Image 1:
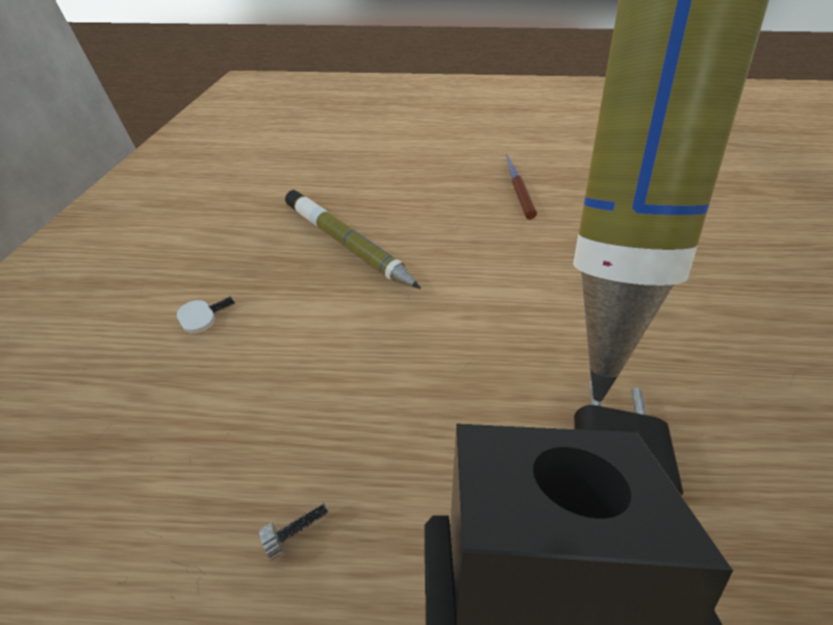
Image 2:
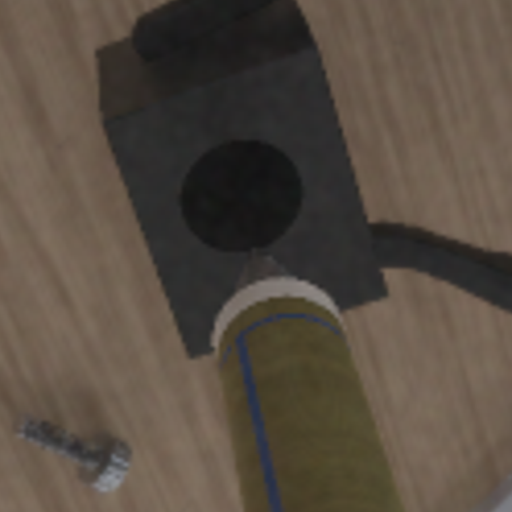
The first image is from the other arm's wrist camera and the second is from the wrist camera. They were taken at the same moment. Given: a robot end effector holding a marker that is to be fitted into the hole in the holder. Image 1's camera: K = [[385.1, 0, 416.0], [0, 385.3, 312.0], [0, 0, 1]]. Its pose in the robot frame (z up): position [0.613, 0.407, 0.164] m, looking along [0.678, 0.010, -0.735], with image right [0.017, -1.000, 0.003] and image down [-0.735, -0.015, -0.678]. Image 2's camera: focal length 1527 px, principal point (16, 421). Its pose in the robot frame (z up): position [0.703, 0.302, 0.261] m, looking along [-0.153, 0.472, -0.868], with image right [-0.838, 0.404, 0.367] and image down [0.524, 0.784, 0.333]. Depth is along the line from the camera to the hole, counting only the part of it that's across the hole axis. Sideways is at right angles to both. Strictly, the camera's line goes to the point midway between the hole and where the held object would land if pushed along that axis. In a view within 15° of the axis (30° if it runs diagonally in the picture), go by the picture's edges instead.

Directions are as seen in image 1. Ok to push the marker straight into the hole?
Yes. It's lined up and straight, so slide it straight in.
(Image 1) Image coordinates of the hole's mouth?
(580, 478)
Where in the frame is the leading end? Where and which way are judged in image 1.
(597, 399)
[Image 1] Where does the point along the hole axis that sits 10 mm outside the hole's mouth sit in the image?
(591, 429)
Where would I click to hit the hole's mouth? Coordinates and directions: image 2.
(241, 197)
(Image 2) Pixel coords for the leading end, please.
(255, 252)
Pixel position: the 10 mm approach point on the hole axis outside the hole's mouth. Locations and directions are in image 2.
(250, 231)
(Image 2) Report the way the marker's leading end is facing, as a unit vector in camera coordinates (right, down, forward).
[0.02, -0.52, 0.85]
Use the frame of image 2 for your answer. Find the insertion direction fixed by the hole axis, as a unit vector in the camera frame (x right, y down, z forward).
[0.02, -0.52, 0.85]
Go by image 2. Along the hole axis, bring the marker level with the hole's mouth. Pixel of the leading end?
(241, 197)
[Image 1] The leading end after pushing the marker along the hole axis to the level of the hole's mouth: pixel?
(579, 478)
